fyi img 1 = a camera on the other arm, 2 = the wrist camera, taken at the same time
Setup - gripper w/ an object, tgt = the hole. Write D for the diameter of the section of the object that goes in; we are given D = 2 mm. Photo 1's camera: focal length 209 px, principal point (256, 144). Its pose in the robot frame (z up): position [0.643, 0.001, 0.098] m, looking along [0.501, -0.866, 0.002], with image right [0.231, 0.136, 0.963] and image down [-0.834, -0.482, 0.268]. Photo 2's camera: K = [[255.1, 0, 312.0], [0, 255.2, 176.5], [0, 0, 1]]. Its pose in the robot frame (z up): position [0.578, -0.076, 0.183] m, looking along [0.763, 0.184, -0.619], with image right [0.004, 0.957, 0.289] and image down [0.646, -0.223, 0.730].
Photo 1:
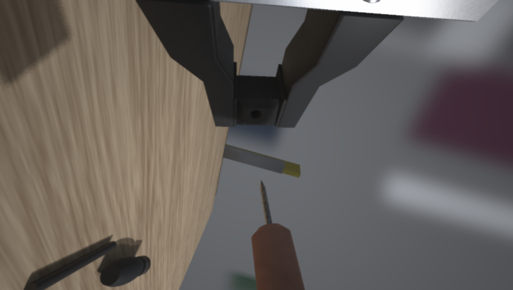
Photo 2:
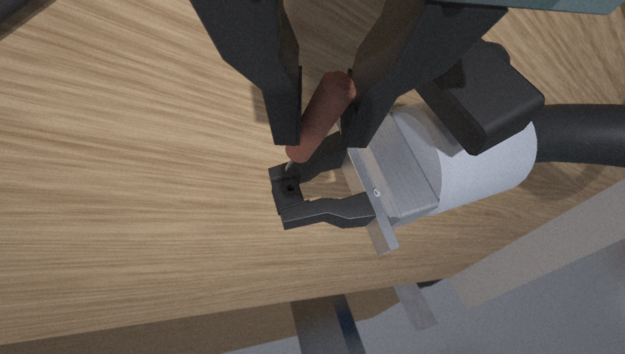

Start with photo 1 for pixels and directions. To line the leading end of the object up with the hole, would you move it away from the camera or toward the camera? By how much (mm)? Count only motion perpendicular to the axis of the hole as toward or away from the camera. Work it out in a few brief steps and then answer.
Photo 1: tip at (261, 180), hole at (255, 114)
Photo 2: tip at (285, 171), hole at (290, 187)
Let g be the gap along the axis, d the offset away from photo 1's camera, and s the offset to the right in photo 1
s ≈ 0.1 mm
In photo 1 it looks 22.1 mm out along the axis: 0.72 g + 0.7 d = 22.1
In photo 2 it looks 6.8 mm out along the axis: 0.42 g - 0.58 d - 0.69 s = 6.8
Solving: g = 24.8 mm, d = 6.1 mm
Final answer: Toward, 6.1 mm

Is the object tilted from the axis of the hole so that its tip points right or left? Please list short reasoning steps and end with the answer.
Tip at (261, 180)
20 mm back along its center line: (272, 241)
If it were straight, that would be at (266, 245)
The difference has a component of 5.6 px right
At about 3.64 px/mm, that's 5.6 / 3.64 = 1.5 mm
Its rear end leans asin(1.5 / 20) = 4° that way, so its tip points left
Final answer: Left

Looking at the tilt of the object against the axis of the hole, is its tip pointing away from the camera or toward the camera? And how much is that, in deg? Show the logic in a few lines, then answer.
If it were straight, the object would be seen about 64° from end-on
It's seen about 55° from end-on
Its rear end leans 64 - 55 = 9° toward the camera, so its tip points away from the camera
Final answer: Away, 9°
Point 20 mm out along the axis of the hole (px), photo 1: (259, 159)
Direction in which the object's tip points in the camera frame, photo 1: [-0.13, -0.69, 0.71]
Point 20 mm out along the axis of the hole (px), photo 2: (295, 171)
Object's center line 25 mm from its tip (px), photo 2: (303, 142)
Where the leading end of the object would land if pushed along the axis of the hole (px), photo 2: (280, 191)
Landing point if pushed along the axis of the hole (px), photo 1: (256, 125)

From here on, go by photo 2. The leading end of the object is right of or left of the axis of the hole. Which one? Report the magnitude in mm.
Left, 4.8 mm

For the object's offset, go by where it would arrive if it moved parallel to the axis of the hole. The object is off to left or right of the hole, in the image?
Left
